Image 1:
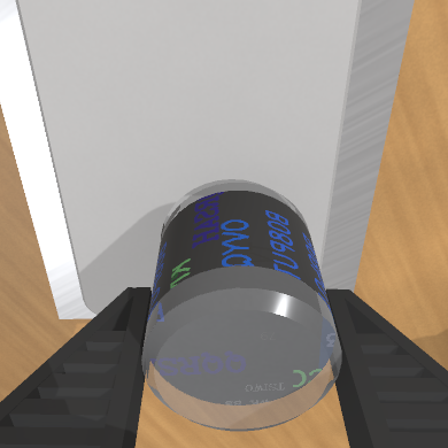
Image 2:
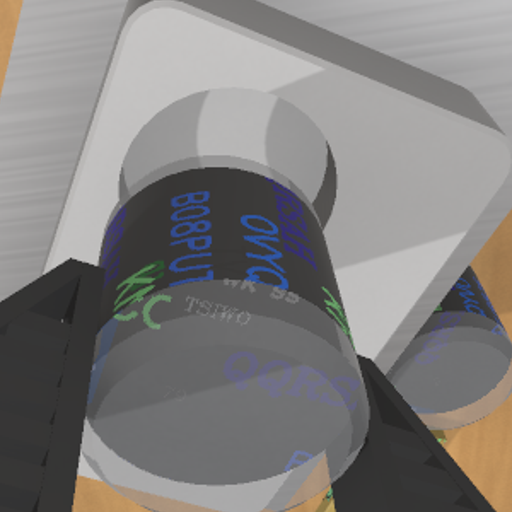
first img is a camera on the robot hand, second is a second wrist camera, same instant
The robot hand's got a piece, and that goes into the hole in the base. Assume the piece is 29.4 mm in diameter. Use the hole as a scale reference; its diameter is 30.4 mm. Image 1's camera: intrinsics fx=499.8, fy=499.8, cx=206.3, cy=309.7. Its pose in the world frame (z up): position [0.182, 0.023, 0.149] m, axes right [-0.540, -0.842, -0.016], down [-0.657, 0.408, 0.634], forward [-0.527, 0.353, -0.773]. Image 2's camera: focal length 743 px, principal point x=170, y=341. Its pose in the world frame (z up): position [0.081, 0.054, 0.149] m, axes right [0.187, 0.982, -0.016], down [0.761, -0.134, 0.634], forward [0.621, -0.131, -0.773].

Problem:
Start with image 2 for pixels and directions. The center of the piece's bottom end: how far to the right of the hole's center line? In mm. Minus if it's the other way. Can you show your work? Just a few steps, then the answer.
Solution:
Leading end at x=211, y=249, hole at x=227, y=195
Gap along the axis ≈ 8.0 mm
Pushed straight in, it lands at x=210, y=219
Its miss has a component of 18.6 px left
Scale that way ≈ 7.1 px/mm
Offset = 18.6 / 7.1 = 2.6 mm
Answer: -2.6
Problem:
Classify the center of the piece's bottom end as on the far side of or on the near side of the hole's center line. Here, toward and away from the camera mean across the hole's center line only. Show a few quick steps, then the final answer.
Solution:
Image 2: leading end at x=211, y=249, hole at x=227, y=195
Image 1: leading end at x=234, y=246, hole at x=230, y=244
Let g be the gap along the axis, d the offset away from image 2's camera, and s the offset to the right in image 2
s ≈ -2.6 mm
In image 2 it looks 7.0 mm out along the axis: 0.48 g + 0.88 d + 0.02 s = 7.0
In image 1 it looks 0.4 mm out along the axis: 0.53 g - 0.77 d + 0.35 s = 0.4
Solving: g = 7.9 mm, d = 3.7 mm
Answer: far side
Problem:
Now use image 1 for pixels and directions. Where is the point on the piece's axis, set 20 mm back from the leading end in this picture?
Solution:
x=238, y=310
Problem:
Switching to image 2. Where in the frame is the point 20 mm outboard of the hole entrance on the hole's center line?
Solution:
x=234, y=276
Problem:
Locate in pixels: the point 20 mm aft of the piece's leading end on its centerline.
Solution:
x=216, y=344
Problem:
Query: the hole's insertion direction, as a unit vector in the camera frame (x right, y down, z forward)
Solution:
[0.02, -0.63, 0.77]
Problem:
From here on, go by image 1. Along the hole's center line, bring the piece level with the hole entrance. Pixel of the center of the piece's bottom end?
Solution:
x=233, y=226
